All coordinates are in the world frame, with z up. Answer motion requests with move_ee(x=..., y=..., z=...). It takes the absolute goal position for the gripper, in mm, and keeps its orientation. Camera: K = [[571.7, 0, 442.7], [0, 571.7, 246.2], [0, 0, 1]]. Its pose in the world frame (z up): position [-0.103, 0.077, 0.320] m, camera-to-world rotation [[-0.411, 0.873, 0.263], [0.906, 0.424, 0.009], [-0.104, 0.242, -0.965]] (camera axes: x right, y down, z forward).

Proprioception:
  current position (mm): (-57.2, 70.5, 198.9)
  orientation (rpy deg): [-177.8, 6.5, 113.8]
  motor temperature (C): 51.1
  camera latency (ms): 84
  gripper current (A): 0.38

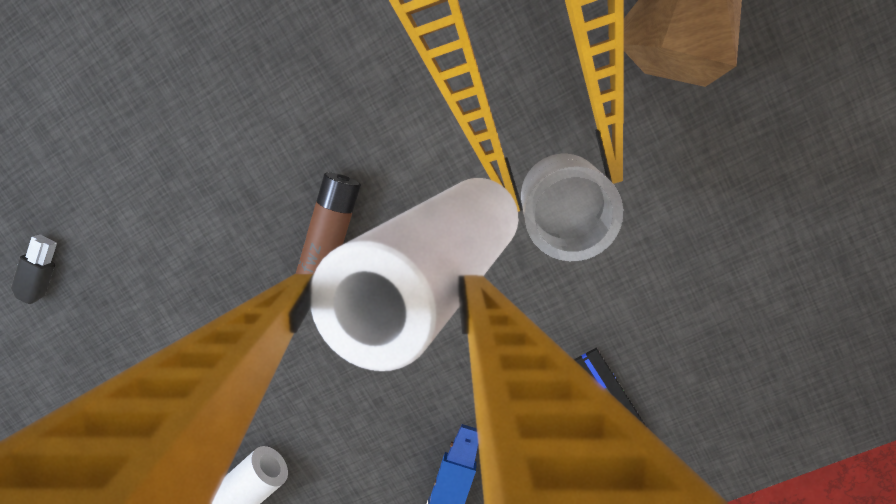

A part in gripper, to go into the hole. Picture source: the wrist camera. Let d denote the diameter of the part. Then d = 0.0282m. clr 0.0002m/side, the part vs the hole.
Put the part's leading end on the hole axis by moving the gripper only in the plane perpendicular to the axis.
move_ee(x=-70.3, y=102.6, z=198.6)

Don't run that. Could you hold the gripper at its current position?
move_ee(x=-57.2, y=70.5, z=198.9)

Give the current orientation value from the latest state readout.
[-177.8, 6.5, 113.8]
